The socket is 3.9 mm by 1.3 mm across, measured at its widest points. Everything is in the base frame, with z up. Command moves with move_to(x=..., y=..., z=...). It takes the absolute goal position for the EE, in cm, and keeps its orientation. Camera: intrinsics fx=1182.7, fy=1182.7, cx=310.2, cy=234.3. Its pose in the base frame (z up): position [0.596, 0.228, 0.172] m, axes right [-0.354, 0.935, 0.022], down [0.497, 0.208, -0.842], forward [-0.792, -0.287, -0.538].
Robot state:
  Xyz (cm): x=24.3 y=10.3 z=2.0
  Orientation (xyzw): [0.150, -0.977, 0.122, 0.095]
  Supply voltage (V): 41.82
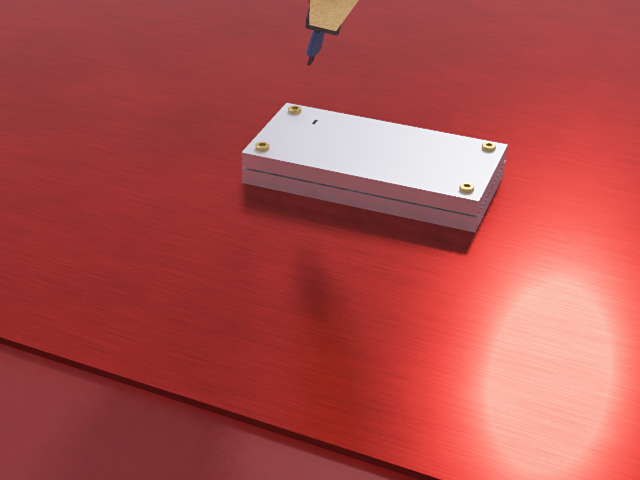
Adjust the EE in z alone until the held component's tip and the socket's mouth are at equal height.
move_to(x=24.3, y=10.3, z=-0.6)
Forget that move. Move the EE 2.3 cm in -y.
move_to(x=24.3, y=8.0, z=2.0)
